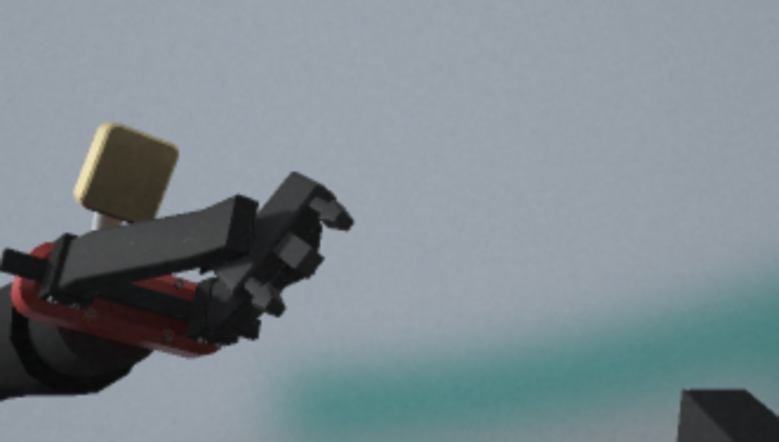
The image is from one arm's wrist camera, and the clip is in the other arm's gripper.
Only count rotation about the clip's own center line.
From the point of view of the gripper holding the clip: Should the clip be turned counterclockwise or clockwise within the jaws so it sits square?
Clockwise

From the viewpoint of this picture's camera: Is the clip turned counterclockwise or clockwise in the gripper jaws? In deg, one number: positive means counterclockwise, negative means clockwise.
-19

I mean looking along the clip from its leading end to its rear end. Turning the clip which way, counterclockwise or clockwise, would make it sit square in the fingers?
Counterclockwise

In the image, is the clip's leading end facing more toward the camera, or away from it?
Toward

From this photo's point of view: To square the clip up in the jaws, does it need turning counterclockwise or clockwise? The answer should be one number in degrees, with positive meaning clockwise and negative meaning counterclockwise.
-19
